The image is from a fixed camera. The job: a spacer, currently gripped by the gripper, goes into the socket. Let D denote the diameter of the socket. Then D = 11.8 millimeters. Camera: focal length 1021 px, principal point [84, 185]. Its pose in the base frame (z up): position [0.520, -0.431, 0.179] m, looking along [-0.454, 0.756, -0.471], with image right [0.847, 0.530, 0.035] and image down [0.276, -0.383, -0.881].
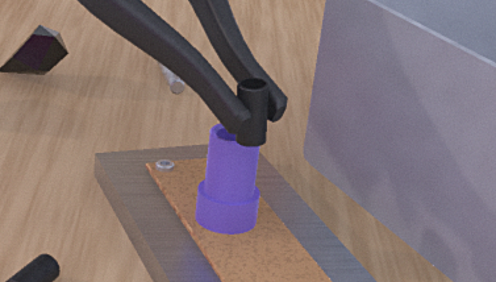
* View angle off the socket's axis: 66°
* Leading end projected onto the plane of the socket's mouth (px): [248, 156]
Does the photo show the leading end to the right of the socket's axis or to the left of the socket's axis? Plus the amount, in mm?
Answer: 4.9 mm right
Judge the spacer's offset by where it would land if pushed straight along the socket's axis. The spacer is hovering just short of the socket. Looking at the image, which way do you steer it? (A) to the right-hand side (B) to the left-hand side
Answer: B
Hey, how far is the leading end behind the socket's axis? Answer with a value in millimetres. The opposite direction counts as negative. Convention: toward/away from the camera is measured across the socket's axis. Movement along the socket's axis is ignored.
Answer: -16.2
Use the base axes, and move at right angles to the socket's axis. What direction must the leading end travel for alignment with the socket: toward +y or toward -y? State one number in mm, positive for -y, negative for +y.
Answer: -13.3
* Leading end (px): [250, 139]
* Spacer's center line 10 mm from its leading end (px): [252, 109]
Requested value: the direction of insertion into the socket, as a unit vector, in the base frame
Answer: [0.00, 0.00, -1.00]
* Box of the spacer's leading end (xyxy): [235, 132, 266, 147]
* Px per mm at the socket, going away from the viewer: 1.3
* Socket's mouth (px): [235, 132]
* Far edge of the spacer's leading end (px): [251, 132]
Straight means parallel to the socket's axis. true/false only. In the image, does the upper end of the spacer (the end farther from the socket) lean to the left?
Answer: true
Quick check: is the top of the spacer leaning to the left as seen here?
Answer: Yes.
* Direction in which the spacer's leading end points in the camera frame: [0.05, 0.86, 0.51]
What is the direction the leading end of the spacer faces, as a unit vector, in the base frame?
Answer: [0.05, 0.08, -1.00]
